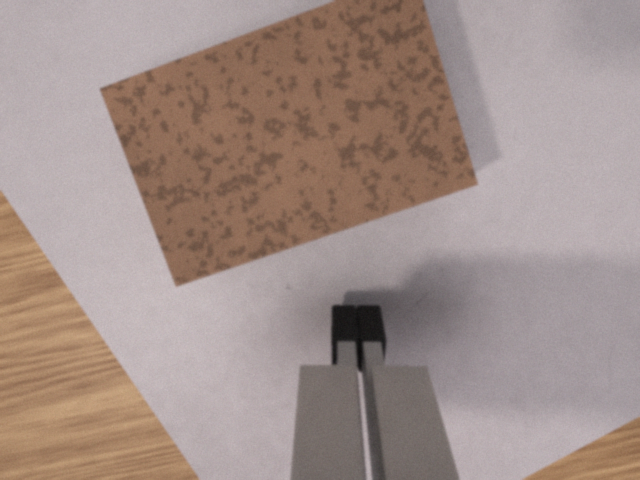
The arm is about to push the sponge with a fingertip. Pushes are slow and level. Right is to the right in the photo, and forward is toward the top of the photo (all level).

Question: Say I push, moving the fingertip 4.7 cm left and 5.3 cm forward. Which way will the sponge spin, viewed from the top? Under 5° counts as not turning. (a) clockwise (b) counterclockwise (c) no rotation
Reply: a

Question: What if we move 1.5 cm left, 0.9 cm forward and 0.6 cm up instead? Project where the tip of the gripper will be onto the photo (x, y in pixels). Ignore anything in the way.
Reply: (313, 300)

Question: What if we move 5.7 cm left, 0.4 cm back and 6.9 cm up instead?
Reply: (81, 451)
